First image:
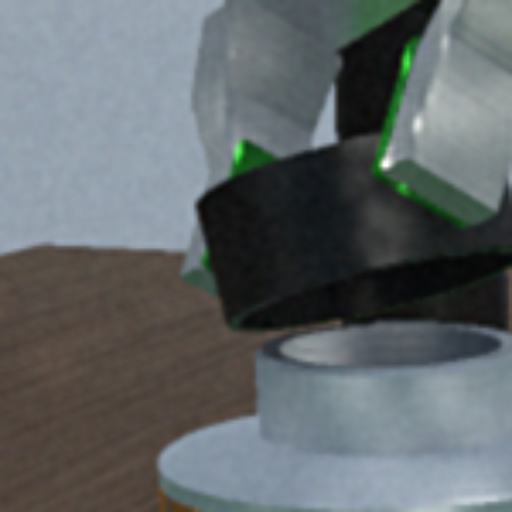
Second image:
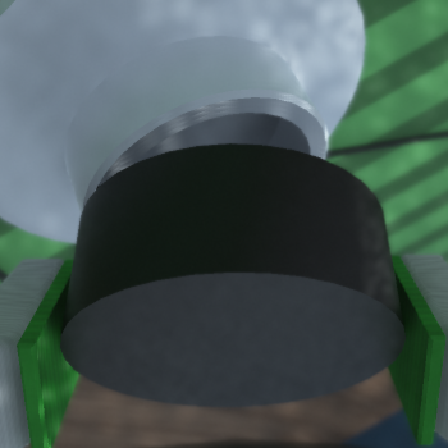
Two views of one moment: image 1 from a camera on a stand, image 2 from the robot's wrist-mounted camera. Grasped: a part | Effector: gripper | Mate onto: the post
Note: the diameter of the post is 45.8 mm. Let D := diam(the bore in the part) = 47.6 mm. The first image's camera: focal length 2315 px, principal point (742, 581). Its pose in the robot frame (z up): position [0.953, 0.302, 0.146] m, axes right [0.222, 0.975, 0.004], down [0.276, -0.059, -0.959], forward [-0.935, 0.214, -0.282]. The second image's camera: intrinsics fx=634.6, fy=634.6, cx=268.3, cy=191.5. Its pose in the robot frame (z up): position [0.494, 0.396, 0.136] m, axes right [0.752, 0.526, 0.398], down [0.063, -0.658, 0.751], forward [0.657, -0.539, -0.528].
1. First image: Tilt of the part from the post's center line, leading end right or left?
right
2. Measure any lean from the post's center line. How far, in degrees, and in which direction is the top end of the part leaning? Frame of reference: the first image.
12° to the left
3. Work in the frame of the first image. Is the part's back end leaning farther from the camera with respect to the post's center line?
yes
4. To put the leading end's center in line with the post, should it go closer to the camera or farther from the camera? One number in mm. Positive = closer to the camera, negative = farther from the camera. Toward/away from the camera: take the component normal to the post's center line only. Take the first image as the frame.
-1.4
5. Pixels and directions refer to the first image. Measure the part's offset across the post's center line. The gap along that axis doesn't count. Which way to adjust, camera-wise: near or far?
Far.
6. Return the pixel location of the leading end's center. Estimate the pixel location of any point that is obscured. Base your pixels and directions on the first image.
(378, 291)
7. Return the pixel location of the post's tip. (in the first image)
(391, 345)
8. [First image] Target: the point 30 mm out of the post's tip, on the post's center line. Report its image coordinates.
(384, 167)
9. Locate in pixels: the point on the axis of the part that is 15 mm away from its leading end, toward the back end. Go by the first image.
(355, 205)
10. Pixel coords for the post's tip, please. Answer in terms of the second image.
(214, 191)
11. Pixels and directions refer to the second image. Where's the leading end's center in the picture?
(234, 239)
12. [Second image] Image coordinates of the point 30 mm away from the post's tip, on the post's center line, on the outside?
(284, 338)
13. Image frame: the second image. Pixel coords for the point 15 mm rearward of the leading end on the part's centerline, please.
(235, 320)
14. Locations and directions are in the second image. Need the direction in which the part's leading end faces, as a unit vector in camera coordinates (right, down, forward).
[-0.04, -0.81, 0.59]
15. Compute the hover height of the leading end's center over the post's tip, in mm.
9.4
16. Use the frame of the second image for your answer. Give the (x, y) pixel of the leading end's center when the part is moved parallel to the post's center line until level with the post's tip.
(215, 198)
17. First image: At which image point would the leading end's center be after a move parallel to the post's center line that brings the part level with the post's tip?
(381, 347)
